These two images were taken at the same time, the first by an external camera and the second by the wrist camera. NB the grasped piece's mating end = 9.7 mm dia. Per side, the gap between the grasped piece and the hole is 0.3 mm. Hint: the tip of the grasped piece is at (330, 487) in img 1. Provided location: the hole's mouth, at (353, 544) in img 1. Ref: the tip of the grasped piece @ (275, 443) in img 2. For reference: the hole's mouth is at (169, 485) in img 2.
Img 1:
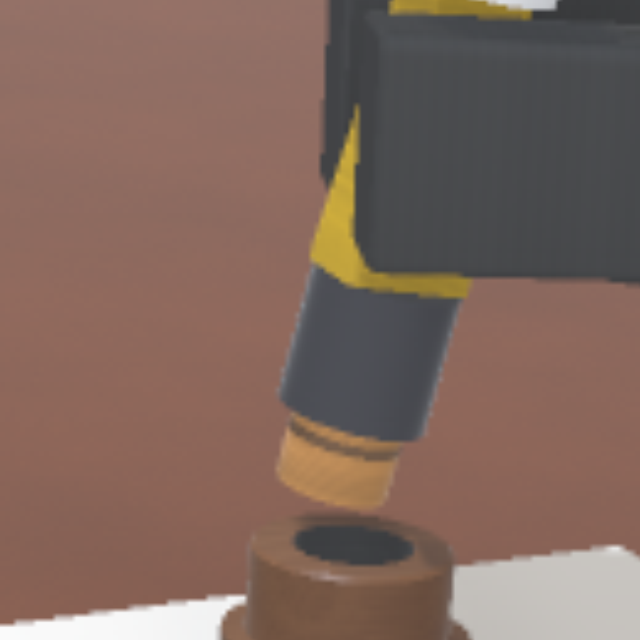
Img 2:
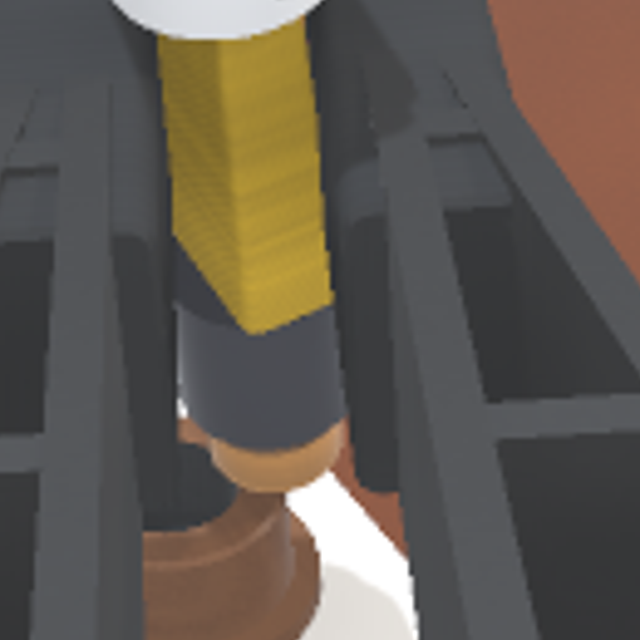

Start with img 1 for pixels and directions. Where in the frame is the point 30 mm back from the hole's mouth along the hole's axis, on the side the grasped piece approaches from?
(379, 196)
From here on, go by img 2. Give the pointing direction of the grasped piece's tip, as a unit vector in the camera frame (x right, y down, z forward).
[0.13, 0.76, 0.64]
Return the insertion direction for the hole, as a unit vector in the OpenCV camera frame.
[0.11, 0.87, 0.49]
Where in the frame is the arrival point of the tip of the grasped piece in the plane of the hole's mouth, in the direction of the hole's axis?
(277, 469)
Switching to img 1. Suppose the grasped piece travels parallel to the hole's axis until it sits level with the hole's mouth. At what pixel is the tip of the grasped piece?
(328, 513)
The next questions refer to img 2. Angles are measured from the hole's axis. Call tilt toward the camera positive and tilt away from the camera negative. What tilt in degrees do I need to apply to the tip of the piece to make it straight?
+11°
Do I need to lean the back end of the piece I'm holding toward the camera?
No.
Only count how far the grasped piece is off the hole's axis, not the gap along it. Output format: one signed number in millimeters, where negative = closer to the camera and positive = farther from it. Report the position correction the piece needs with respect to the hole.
-0.9
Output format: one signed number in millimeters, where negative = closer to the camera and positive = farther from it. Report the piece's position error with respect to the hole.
0.9
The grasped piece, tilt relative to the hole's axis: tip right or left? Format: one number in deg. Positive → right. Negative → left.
2
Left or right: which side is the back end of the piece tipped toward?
Left
